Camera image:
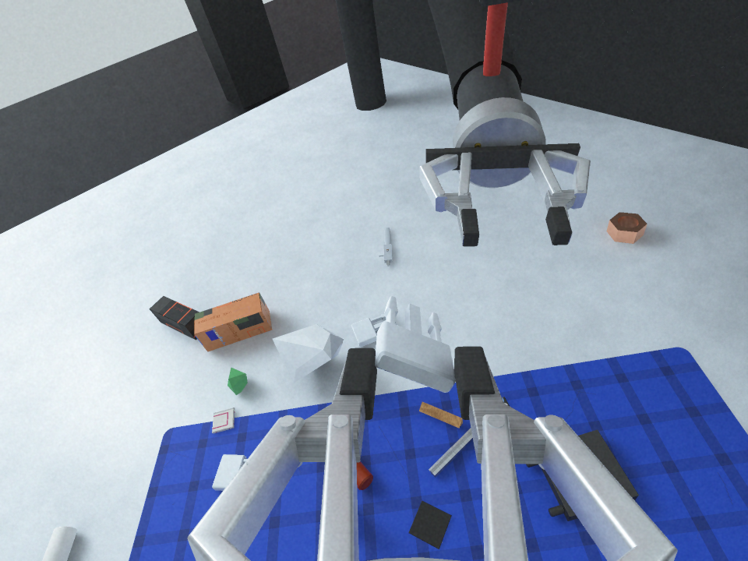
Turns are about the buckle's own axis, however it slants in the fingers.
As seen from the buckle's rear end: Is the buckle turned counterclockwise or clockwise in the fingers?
clockwise

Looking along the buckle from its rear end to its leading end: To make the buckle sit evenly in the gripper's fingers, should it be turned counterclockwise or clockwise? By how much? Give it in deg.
26 degrees counterclockwise

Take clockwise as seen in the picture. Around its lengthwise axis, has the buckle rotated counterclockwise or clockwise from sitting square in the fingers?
clockwise
